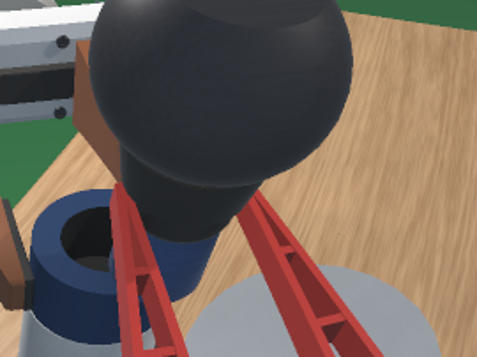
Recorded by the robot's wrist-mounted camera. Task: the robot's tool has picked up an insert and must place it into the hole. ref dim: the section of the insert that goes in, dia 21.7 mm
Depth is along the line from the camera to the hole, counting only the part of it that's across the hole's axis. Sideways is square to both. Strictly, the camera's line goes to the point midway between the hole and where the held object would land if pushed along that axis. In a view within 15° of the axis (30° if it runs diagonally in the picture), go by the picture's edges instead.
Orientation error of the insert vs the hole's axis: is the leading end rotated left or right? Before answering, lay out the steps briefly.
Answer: Leading end at [154, 269]
50 mm back along its center line: [210, 98]
If it were straight, that would be at [192, 91]
The difference has a component of 18.6 px right
At about 5.14 px/mm, that's 18.6 / 5.14 = 3.6 mm
Its rear end leans asin(3.6 / 50) = 4° that way, so its leading end points left
Final answer: left

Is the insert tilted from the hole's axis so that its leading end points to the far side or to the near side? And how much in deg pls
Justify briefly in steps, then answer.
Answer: If it were straight, the insert would be seen about 44° from end-on
It's seen about 42° from end-on
Its rear end leans 44 - 42 = 2° to the near side, so its leading end points to the far side
Final answer: 2 deg to the far side

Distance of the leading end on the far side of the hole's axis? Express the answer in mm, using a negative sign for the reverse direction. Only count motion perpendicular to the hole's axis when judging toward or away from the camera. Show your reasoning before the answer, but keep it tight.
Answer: Leading end at [154, 269], hole at [107, 238]
Gap along the axis ≈ 1.8 mm
Pushed straight in, it lands at [153, 274]
Its miss has a component of 28.9 px to the near side
Scale that way ≈ 3.02 px/mm
Offset = 28.9 / 3.02 = 9.6 mm
Final answer: -9.6
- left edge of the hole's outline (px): [61, 230]
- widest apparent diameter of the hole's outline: 93 px
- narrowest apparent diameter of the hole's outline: 65 px
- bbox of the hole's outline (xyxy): [60, 206, 153, 271]
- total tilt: 5 deg
